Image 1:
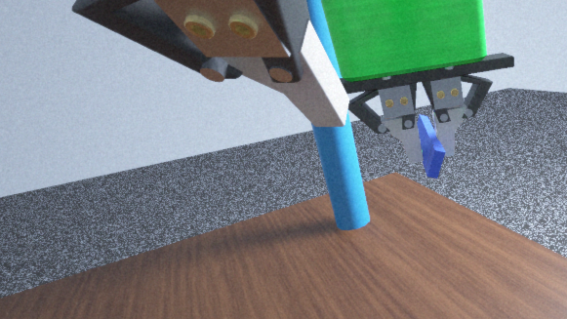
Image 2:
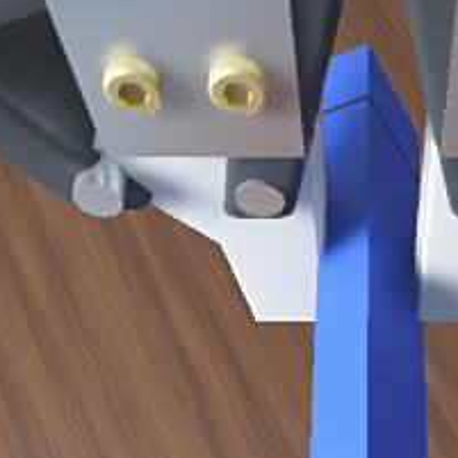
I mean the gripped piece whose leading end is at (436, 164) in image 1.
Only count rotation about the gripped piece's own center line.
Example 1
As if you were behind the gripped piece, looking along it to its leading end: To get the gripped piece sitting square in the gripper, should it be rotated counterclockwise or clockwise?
Clockwise

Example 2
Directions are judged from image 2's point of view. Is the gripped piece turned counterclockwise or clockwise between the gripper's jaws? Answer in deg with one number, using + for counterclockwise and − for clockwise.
25

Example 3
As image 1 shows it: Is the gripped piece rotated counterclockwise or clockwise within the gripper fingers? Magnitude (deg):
25° clockwise
